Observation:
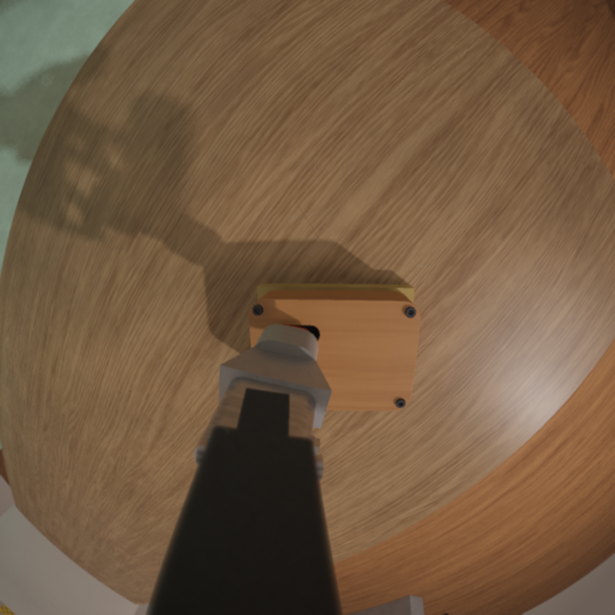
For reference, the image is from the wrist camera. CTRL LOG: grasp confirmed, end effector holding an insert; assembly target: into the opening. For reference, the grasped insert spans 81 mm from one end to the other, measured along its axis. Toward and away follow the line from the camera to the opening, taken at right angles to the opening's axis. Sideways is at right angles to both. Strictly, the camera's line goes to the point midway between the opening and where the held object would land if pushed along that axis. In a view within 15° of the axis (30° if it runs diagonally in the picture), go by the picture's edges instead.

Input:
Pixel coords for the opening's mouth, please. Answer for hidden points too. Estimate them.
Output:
[300, 334]
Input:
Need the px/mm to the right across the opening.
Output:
2.0
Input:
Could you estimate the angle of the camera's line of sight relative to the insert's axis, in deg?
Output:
29°
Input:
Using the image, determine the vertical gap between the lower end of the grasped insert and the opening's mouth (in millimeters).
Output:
3.5 mm
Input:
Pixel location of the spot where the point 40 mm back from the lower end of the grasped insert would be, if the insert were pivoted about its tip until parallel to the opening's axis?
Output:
[275, 368]
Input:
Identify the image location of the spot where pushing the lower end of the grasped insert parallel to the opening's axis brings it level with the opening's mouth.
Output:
[294, 329]
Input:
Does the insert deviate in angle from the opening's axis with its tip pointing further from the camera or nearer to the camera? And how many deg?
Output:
nearer, 7°
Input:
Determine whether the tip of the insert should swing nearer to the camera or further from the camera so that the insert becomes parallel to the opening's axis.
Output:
further
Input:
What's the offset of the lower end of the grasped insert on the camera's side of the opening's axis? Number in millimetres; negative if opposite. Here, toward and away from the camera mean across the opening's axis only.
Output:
0.7
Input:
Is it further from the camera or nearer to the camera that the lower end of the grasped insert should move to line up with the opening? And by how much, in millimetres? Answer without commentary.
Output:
further, 0.7 mm
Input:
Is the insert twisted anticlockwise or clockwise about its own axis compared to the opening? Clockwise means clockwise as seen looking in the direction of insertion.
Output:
clockwise
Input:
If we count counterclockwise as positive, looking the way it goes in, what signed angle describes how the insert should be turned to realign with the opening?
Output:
12°
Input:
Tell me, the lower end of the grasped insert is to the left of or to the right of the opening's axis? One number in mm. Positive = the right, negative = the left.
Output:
-3.7
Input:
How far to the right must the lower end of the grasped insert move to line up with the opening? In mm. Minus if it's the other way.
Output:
3.7
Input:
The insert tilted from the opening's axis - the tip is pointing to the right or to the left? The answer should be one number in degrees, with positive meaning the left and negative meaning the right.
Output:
4
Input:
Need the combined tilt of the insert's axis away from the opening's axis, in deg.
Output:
8°
